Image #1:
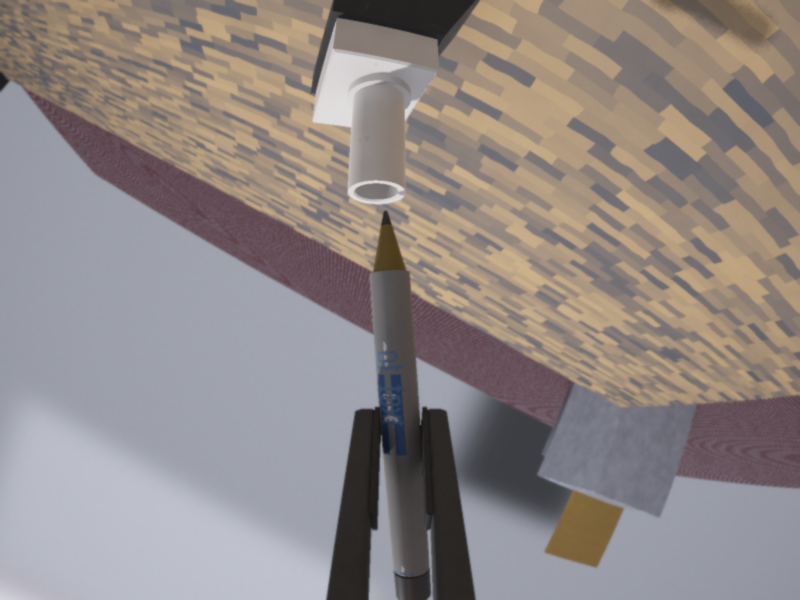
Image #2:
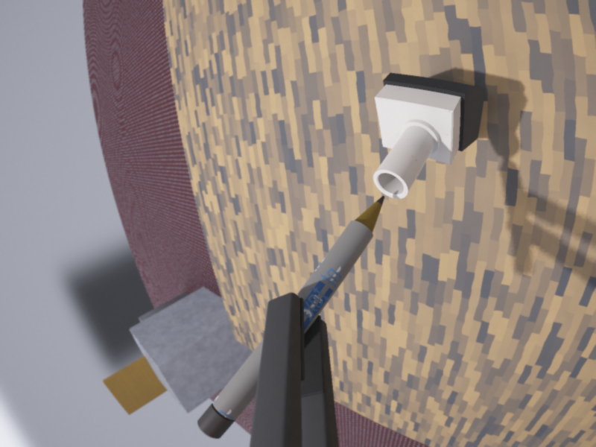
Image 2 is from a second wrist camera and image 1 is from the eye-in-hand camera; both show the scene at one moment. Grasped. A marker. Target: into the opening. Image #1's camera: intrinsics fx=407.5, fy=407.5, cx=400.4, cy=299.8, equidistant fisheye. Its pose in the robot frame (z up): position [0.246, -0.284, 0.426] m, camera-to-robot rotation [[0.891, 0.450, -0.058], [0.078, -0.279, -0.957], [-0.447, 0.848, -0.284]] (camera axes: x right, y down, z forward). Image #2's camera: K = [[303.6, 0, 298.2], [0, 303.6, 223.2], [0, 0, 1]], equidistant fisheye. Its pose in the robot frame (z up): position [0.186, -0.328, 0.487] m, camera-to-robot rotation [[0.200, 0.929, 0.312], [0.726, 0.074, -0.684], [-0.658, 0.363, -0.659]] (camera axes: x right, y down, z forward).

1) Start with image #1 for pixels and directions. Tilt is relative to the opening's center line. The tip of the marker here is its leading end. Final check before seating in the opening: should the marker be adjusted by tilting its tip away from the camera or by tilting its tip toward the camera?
It should be adjusted by tilting its tip 4° away from the camera.
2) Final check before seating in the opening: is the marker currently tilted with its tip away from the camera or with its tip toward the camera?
It is tilted with its tip 4° toward the camera.
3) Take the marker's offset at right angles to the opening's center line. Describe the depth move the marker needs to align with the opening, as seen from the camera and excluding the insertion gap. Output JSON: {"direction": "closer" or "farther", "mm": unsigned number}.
{"direction": "closer", "mm": 2.0}
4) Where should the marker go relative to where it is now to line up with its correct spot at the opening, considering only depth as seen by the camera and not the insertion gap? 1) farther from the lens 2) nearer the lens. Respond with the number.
2
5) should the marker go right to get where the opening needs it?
no
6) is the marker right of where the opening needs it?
yes
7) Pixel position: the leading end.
[385, 210]
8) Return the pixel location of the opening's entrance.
[376, 192]
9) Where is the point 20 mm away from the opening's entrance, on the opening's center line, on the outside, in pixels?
[375, 257]
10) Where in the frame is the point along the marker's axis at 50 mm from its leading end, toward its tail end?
[397, 381]
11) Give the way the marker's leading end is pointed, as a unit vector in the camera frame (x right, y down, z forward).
[-0.07, -1.00, 0.07]
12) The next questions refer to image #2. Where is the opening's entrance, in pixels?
[390, 184]
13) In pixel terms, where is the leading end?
[383, 196]
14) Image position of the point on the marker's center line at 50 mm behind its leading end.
[318, 290]
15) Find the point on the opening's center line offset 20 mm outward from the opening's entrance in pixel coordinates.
[368, 217]
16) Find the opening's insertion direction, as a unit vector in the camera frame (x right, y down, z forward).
[0.58, -0.73, 0.35]
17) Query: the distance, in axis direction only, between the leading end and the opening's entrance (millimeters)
5.0 mm
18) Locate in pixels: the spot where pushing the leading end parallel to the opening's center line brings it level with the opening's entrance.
[388, 188]
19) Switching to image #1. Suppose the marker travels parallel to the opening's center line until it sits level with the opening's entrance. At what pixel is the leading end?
[385, 195]
